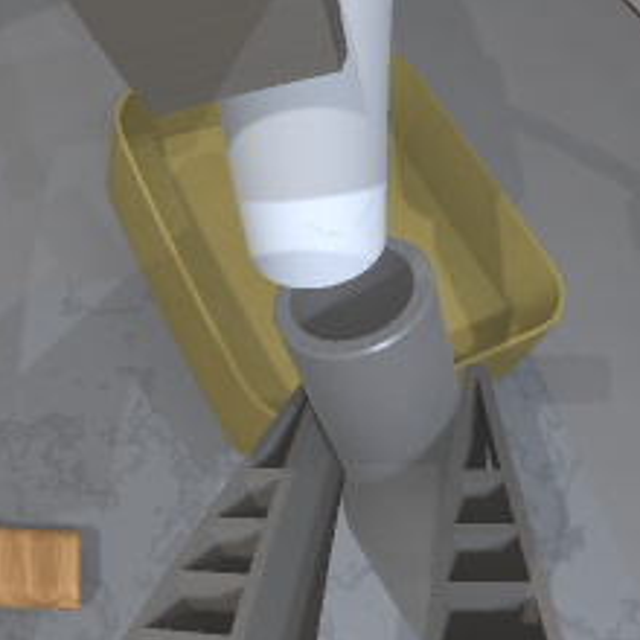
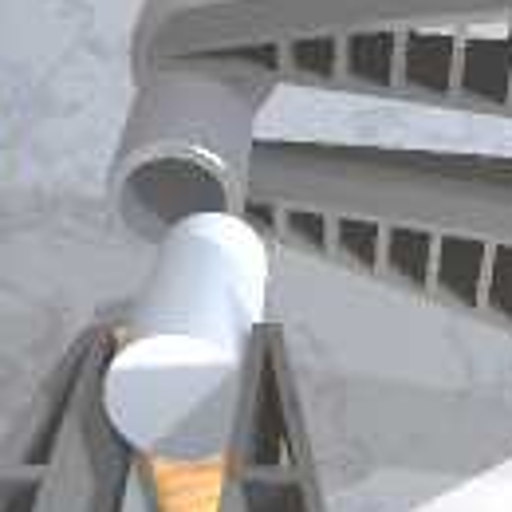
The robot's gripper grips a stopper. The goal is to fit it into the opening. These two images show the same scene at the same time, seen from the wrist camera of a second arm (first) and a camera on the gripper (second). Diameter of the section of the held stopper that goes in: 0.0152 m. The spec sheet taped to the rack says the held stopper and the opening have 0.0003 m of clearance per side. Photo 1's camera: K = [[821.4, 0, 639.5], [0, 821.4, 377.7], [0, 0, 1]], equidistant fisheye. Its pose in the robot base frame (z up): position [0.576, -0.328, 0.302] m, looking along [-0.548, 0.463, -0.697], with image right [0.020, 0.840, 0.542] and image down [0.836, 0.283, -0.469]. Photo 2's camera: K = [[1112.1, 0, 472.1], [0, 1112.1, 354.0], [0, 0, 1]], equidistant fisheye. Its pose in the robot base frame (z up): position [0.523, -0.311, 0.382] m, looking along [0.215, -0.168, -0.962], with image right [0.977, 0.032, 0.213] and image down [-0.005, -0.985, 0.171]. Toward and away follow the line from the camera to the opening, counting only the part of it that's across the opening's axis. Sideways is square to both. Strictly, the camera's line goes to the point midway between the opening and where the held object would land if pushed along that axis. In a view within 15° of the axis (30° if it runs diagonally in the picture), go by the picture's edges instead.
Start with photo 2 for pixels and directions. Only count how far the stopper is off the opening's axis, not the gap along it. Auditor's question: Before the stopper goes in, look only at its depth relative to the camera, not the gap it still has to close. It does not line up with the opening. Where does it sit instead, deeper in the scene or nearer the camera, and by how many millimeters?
Nearer the camera, 2.5 mm
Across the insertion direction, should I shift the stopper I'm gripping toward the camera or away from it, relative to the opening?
I should shift it away from the camera.
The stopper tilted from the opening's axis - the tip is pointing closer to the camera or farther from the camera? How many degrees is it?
Farther, 9°
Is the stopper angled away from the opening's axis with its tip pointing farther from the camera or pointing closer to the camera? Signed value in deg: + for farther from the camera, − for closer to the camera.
9
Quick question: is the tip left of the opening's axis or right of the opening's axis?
Right
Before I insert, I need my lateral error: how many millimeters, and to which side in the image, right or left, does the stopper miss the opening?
6.7 mm, right
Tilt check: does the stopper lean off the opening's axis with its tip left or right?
Right
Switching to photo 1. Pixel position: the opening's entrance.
(351,290)
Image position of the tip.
(316,238)
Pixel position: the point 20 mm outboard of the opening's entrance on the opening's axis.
(310,159)
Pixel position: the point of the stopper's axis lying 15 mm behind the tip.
(304,113)
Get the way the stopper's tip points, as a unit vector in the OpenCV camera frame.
[-0.18, 0.62, 0.76]
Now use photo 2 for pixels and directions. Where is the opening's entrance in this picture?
(172,205)
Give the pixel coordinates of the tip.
(212,262)
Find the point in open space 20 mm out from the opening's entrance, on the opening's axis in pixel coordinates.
(155,291)
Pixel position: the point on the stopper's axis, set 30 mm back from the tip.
(180,390)
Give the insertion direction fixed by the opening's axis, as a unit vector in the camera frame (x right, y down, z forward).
[-0.10, -0.65, 0.75]
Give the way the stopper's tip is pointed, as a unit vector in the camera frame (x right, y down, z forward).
[-0.08, -0.53, 0.85]
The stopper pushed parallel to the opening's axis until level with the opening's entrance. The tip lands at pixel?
(221,198)
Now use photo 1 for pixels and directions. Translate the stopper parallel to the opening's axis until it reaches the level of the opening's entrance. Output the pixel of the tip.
(351,335)
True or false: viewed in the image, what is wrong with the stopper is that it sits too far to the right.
False
